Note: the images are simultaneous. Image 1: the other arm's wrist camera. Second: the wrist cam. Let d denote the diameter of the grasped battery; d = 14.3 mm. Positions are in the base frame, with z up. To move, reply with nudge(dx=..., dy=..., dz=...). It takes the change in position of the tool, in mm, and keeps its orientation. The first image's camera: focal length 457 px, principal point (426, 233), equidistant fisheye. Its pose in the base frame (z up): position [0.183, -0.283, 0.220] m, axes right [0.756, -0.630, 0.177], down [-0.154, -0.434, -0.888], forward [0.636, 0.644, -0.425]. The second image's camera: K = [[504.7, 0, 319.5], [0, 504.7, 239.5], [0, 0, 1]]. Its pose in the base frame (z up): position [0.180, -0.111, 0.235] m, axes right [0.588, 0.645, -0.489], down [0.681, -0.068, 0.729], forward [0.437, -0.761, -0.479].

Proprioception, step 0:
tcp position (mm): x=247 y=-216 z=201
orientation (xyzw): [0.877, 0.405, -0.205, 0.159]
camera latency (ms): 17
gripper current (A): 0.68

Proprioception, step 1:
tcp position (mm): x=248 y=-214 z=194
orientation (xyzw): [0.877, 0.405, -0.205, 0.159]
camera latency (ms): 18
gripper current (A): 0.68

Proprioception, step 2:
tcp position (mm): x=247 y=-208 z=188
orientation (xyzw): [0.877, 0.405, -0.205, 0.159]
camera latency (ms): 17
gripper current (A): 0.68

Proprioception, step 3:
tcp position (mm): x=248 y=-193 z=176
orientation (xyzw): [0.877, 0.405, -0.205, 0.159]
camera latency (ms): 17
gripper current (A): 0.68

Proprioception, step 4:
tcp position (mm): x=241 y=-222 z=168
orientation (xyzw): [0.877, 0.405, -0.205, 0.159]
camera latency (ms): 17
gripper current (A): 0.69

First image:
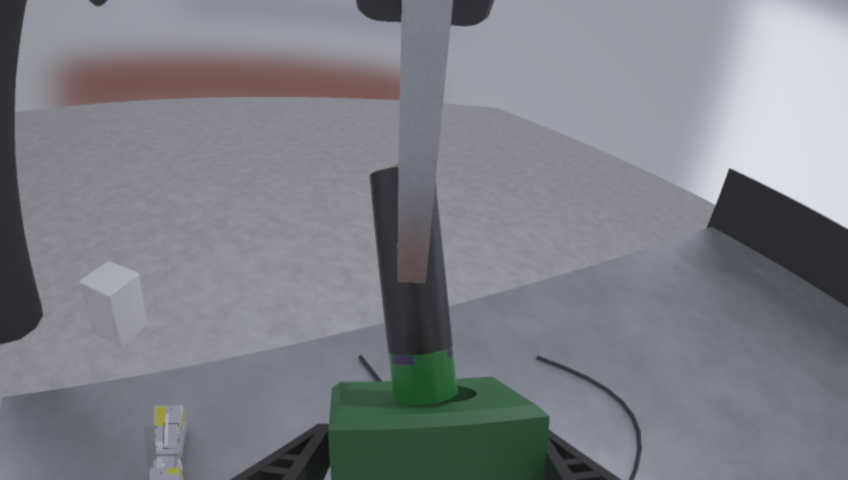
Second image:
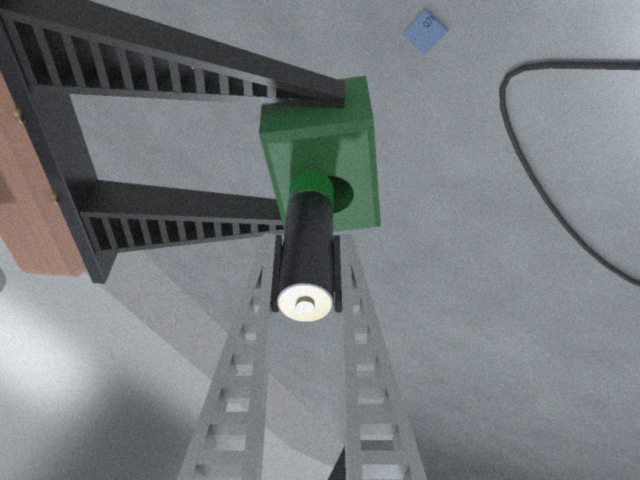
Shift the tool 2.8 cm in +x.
nudge(dx=28, dy=0, dz=0)
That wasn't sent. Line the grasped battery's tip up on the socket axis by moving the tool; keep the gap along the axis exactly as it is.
nudge(dx=6, dy=1, dz=-2)
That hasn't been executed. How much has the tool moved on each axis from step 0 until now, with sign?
x=-6 y=-6 z=-33
